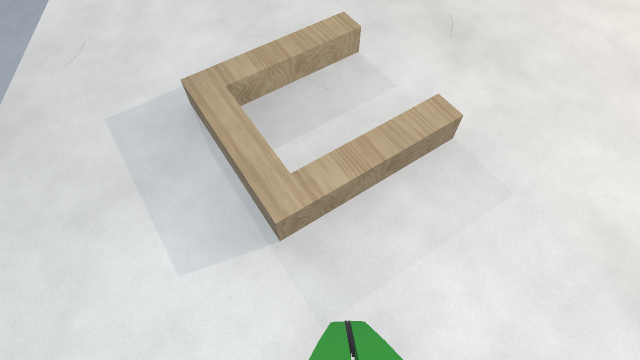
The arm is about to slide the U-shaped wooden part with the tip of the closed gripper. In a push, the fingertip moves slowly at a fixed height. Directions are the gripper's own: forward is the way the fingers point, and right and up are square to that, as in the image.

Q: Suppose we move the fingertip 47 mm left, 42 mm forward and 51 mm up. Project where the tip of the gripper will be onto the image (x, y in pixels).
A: (239, 182)

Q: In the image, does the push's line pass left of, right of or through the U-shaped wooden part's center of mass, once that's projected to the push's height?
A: Left of it

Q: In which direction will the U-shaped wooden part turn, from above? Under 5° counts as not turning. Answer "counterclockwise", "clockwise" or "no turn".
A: clockwise
